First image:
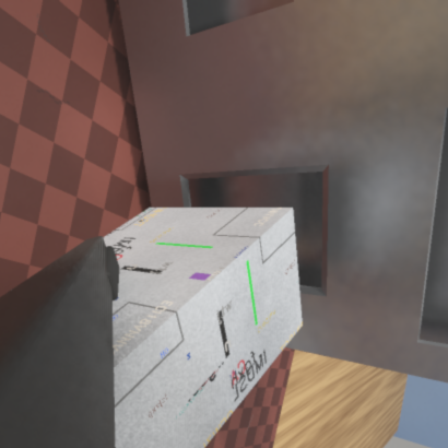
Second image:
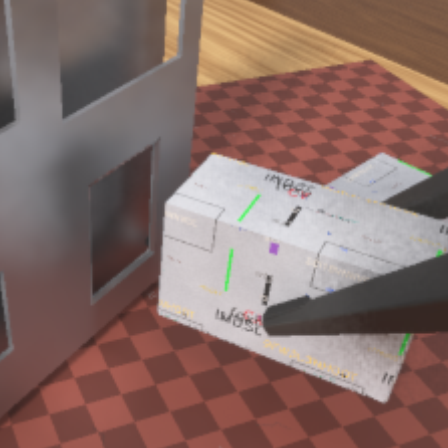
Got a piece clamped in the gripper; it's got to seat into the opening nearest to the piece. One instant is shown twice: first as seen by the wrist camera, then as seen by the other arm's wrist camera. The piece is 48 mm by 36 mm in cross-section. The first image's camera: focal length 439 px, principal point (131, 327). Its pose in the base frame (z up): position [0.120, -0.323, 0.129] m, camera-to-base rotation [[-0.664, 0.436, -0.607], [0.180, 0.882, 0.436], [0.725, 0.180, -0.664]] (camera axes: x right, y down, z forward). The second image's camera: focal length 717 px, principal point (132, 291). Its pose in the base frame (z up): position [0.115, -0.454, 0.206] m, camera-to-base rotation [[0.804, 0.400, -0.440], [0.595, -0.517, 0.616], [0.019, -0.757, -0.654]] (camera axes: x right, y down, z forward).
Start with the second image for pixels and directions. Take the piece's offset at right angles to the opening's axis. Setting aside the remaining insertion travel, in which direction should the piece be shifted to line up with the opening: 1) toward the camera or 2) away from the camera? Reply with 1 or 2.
2
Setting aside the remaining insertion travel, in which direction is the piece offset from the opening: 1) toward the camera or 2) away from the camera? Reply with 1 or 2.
1
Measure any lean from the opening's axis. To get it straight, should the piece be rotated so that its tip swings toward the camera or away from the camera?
Away from the camera
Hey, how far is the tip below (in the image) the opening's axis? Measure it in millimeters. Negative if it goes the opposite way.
-4.8
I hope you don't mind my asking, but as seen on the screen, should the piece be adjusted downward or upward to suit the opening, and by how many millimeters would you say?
Downward, 4.8 mm
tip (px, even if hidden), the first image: (223, 262)
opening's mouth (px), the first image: (248, 231)
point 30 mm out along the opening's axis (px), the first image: (200, 261)
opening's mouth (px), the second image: (125, 222)
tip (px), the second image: (183, 234)
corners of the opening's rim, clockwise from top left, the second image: (92, 187), (157, 143), (152, 251), (94, 299)
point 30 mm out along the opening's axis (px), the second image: (193, 253)
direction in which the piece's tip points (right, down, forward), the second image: [-0.87, -0.34, 0.35]
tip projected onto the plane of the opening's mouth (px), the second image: (128, 210)
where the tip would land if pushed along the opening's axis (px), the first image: (261, 237)
